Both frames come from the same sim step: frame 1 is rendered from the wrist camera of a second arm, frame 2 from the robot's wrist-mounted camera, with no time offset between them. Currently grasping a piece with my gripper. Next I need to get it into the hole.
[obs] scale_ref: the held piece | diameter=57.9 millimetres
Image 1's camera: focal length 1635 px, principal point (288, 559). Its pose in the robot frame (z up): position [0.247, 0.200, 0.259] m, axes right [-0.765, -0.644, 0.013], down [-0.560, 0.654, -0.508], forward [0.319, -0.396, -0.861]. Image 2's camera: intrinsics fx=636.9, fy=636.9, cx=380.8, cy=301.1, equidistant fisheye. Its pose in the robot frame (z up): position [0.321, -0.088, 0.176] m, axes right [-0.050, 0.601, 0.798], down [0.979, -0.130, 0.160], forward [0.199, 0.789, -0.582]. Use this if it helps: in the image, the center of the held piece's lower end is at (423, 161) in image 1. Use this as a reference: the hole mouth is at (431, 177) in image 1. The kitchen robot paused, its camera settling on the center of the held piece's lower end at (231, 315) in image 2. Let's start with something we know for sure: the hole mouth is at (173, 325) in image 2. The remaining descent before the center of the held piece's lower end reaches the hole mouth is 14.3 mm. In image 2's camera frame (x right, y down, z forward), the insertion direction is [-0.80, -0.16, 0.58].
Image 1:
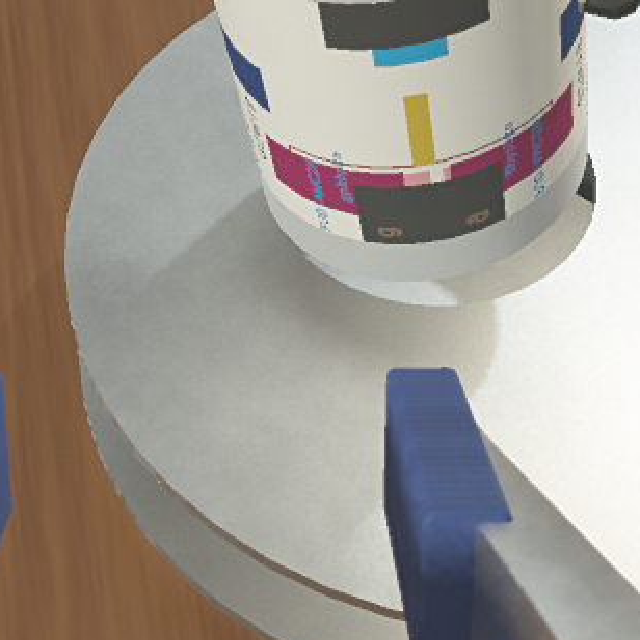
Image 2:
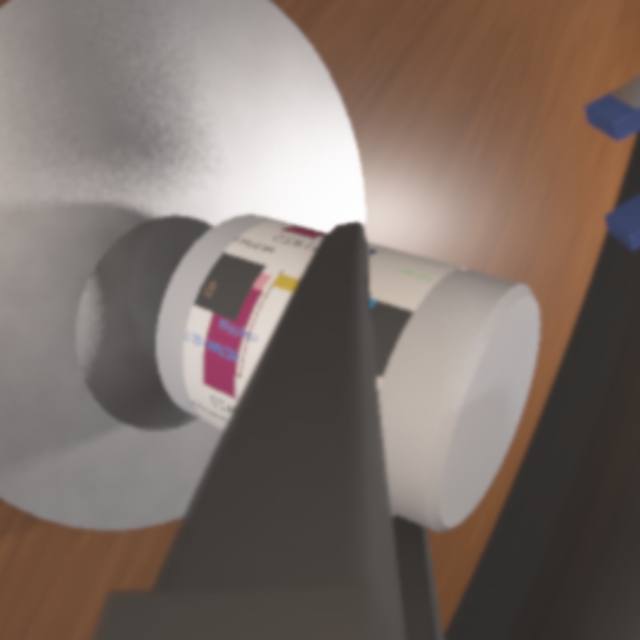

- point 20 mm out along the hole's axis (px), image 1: (441, 97)
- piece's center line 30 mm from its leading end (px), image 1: (406, 33)
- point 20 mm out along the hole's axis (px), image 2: (217, 340)
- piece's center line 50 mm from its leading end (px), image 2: (386, 374)
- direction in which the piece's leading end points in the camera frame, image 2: [-0.85, -0.27, 0.45]
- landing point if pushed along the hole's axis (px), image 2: (200, 306)
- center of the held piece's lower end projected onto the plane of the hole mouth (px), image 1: (417, 216)
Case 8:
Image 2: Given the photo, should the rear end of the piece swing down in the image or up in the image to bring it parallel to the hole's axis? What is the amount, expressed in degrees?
up, 4 deg
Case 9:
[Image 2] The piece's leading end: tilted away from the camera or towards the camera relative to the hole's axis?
towards
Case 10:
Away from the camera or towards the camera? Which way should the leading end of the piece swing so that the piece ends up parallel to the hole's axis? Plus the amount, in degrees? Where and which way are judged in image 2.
away, 9 deg
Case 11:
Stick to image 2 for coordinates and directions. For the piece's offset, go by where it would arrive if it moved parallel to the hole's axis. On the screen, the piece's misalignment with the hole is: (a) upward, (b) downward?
(a) upward
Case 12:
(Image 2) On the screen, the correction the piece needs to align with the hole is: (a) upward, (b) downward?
(b) downward
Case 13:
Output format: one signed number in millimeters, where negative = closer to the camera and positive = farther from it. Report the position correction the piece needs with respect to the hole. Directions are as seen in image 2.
-7
